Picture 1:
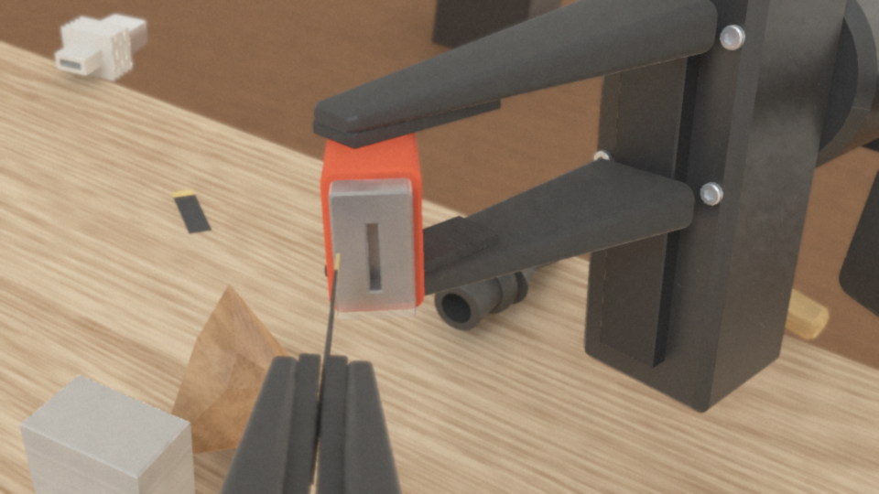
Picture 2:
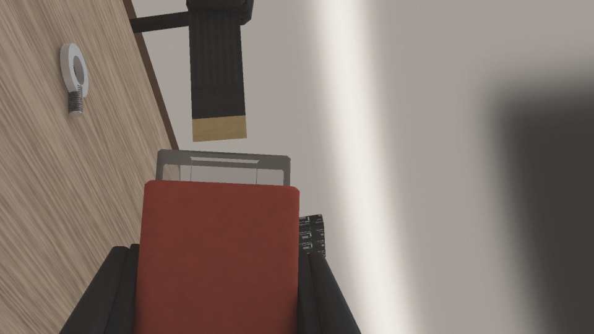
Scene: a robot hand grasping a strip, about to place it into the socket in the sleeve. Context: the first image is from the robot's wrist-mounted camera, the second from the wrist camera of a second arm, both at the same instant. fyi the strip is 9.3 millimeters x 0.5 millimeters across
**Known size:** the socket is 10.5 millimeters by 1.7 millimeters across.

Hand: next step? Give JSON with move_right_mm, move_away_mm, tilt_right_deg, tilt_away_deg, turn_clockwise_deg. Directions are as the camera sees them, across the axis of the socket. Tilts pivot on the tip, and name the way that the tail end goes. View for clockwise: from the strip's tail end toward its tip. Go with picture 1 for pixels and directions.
{"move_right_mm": 5.1, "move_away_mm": -1.5, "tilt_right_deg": 1, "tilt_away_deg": -6, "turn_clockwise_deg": -8}
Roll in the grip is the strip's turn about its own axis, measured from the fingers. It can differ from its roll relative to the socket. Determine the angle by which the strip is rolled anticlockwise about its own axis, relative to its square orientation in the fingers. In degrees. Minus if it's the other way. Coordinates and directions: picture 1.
0
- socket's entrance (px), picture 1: (373,258)
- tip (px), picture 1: (336,282)
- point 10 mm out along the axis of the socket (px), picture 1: (373,292)
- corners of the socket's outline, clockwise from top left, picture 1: (365,225), (378,224), (381,291), (369,291)
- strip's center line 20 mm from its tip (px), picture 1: (324,376)
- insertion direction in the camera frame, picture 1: [-0.07, -0.43, 0.90]
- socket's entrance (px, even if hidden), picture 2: (224,160)
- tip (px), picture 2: (220,139)
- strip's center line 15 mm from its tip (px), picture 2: (216,59)
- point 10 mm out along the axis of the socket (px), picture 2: (227,101)
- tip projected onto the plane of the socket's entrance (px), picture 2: (218,166)
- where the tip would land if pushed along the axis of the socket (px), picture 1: (337,266)
